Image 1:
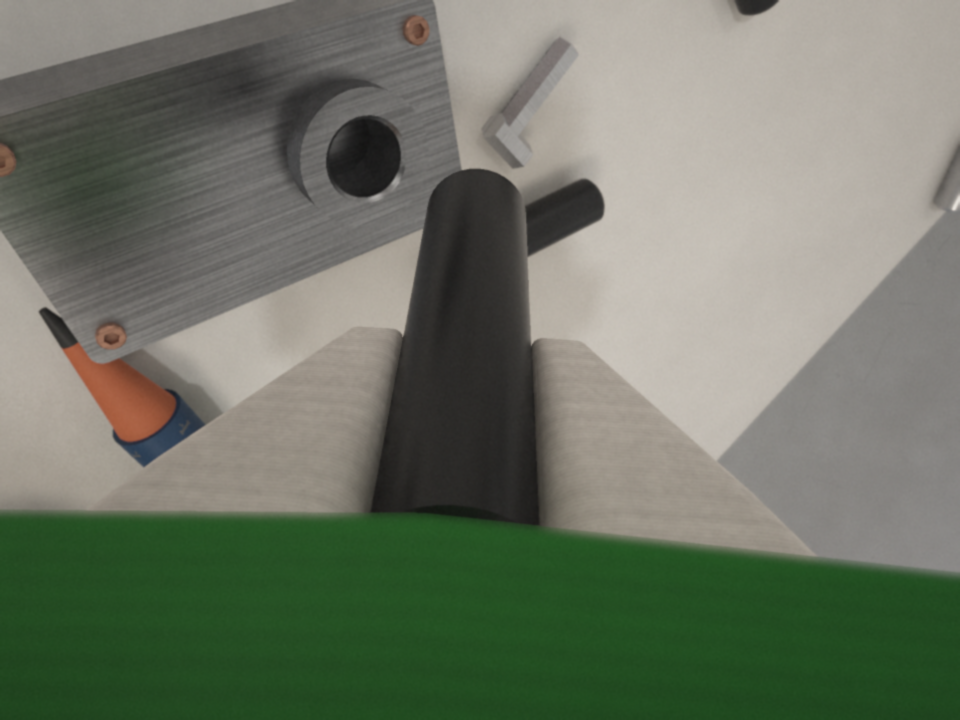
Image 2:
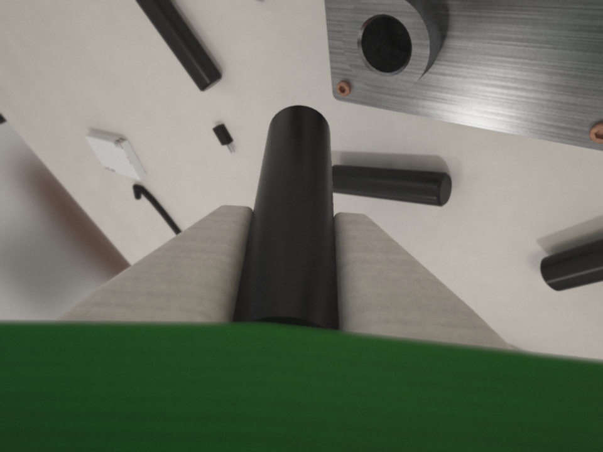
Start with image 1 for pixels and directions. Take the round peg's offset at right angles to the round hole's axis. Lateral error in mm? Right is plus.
-1 mm
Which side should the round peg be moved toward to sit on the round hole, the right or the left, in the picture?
right
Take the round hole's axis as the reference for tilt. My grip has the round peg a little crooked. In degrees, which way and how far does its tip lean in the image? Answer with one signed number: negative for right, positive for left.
-34°
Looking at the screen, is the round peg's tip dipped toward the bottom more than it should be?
No
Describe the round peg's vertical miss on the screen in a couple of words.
Too far up
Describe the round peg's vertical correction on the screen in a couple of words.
Move it down
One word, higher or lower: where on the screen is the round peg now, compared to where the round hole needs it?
higher
